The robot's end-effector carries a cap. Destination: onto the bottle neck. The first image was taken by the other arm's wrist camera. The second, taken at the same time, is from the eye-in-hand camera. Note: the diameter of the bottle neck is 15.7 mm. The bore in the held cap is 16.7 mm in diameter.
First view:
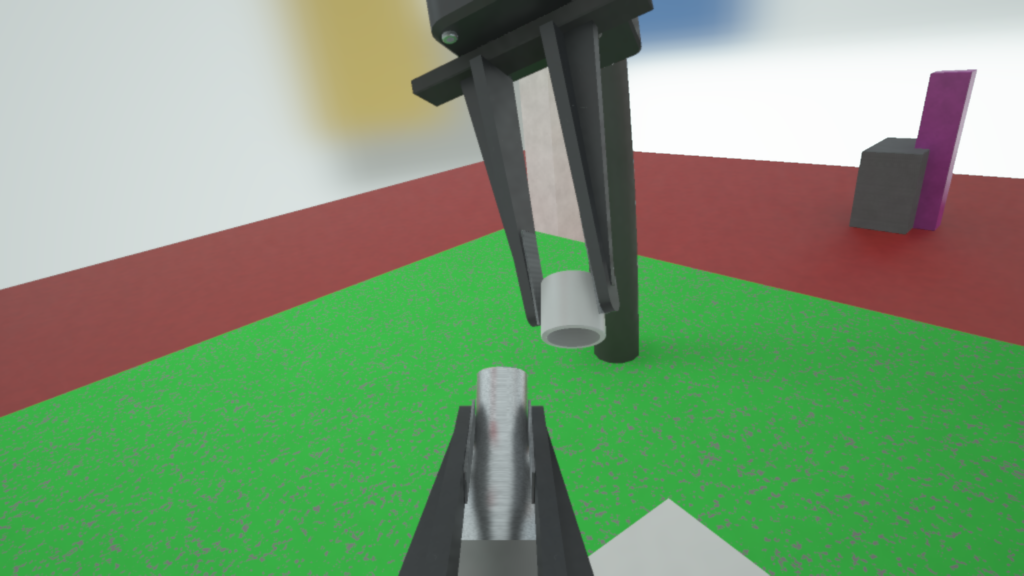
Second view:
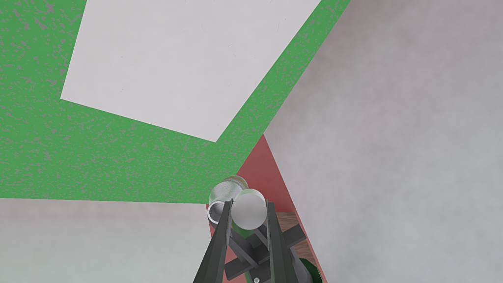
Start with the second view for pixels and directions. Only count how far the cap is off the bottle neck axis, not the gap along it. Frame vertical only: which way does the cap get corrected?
Toward the bottom
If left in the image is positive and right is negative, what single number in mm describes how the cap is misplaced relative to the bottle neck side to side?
-21.3 mm
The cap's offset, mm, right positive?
21.3 mm
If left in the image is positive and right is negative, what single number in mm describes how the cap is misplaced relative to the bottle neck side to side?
-21.3 mm
